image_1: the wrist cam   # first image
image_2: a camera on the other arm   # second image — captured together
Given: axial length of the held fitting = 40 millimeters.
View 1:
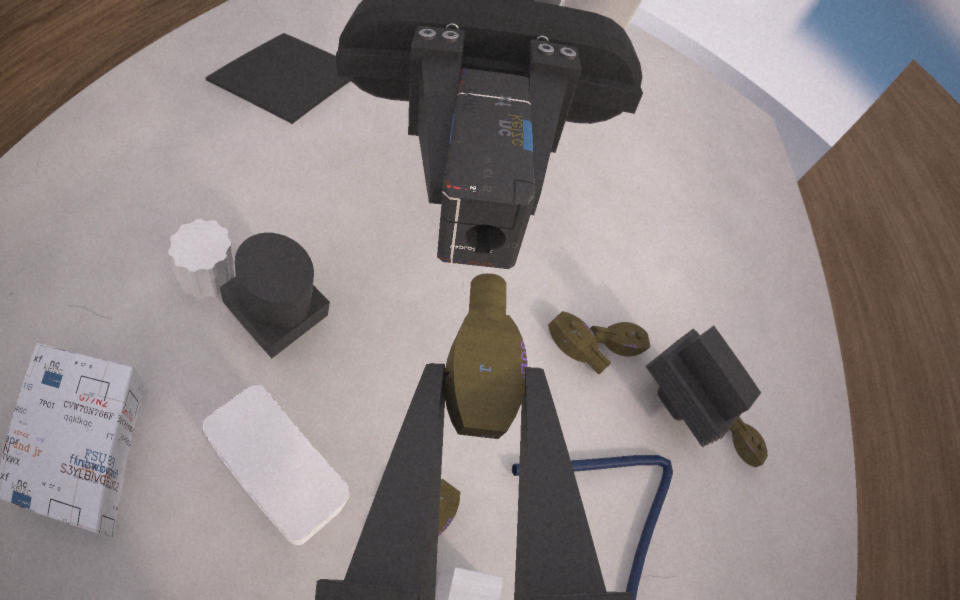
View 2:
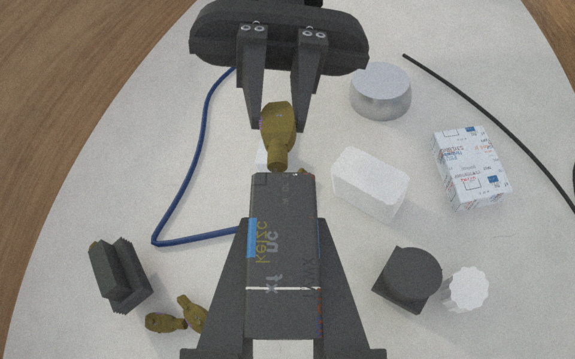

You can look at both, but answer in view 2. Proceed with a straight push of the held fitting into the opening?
No. Twist the held fitting 8° counterclockwise, as seen from its rear end. Move the held fitting 1.7 mm right and 1.6 mm to the near side. Then push it straight in.
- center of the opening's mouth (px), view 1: (485, 238)
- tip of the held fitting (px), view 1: (488, 283)
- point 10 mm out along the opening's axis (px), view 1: (483, 267)
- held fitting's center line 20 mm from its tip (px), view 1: (485, 352)
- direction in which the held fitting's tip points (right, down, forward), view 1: [0.05, -0.85, 0.53]
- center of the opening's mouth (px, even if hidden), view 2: (280, 192)
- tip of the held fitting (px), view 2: (277, 167)
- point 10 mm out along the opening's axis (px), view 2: (281, 172)
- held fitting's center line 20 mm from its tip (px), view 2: (278, 134)
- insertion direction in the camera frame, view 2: [0.00, 0.84, -0.54]
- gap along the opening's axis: 13.6 mm
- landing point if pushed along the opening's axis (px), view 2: (276, 194)
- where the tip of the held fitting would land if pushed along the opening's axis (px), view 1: (490, 242)
